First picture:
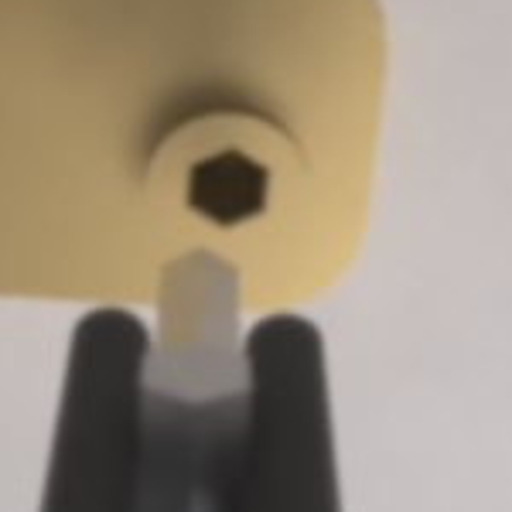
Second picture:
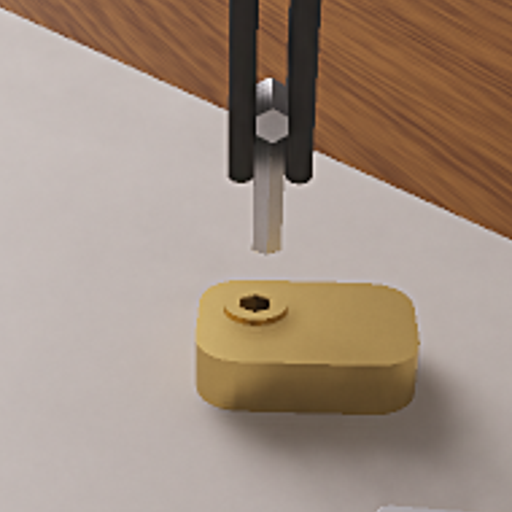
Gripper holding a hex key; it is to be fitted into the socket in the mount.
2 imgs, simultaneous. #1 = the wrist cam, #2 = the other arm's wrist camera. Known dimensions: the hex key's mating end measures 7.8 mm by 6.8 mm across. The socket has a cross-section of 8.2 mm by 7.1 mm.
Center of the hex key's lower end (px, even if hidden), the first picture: (199, 283)
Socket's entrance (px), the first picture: (227, 188)
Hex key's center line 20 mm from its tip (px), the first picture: (195, 404)
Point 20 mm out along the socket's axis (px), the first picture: (228, 296)
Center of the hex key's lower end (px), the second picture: (266, 247)
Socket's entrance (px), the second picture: (255, 303)
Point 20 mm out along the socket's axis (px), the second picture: (257, 228)
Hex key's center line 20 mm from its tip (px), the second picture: (269, 171)
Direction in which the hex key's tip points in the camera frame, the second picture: [-0.03, 0.81, 0.58]
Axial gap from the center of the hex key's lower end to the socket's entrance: 14 mm
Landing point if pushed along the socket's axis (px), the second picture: (265, 298)
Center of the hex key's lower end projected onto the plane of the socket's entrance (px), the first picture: (201, 210)
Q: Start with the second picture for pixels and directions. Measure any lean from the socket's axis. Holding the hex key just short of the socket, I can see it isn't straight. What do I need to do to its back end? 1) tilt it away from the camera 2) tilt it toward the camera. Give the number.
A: 1
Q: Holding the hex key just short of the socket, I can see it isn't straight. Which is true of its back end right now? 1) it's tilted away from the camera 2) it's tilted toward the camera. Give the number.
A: 2
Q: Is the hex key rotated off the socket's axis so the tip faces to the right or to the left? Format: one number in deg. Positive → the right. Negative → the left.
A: 0
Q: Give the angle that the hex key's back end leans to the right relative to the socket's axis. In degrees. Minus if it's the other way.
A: 0
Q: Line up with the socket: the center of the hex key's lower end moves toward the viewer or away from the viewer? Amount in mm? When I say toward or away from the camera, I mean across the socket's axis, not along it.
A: 3 mm toward
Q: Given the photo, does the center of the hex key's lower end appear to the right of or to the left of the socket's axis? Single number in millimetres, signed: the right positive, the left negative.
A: +2
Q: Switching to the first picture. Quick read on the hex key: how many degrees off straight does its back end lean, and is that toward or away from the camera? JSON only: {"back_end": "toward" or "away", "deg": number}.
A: {"back_end": "toward", "deg": 3}
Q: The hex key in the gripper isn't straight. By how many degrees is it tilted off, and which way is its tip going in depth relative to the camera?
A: 3°, tip away from the camera
